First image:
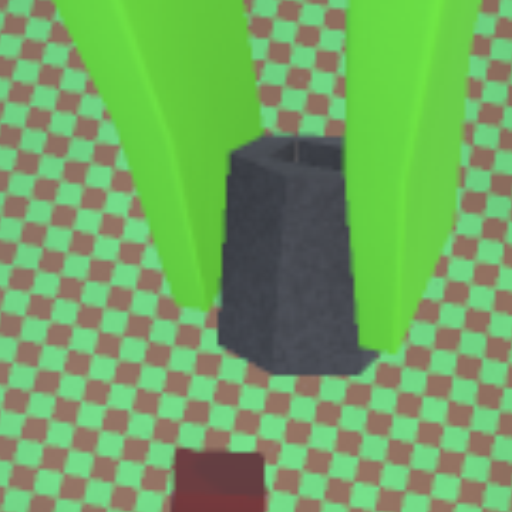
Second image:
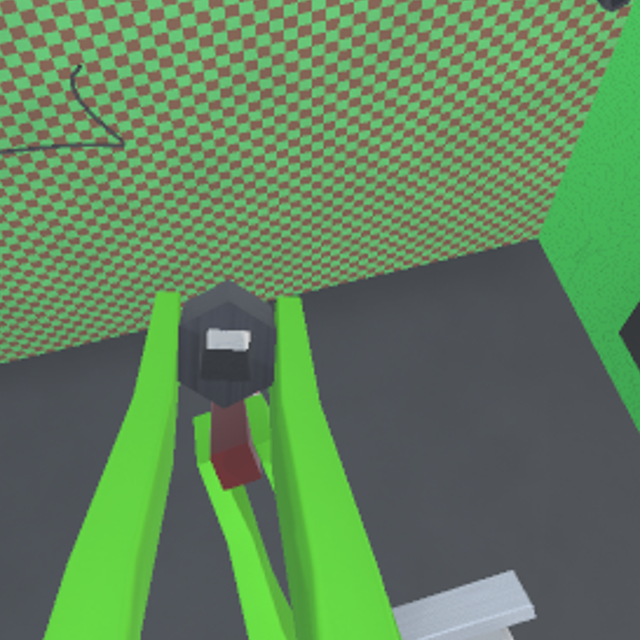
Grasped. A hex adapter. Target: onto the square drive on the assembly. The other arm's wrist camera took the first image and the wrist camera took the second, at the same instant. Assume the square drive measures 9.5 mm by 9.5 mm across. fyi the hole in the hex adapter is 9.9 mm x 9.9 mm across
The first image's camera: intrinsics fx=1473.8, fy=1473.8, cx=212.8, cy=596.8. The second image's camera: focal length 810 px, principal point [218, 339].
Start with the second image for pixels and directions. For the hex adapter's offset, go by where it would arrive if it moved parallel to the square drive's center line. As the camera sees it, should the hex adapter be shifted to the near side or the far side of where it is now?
the far side
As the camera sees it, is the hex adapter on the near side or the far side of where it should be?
the near side
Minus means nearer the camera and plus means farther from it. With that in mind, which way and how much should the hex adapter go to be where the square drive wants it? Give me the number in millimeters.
+33.4 mm
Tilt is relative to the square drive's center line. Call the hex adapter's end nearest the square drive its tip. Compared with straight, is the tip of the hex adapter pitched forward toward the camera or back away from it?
The tip is pitched back away from the camera.
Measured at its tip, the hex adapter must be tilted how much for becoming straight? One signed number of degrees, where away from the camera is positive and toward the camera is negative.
-2°
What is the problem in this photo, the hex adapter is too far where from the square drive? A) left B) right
A
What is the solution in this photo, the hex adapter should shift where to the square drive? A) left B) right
B
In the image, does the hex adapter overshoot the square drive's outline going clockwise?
Yes.
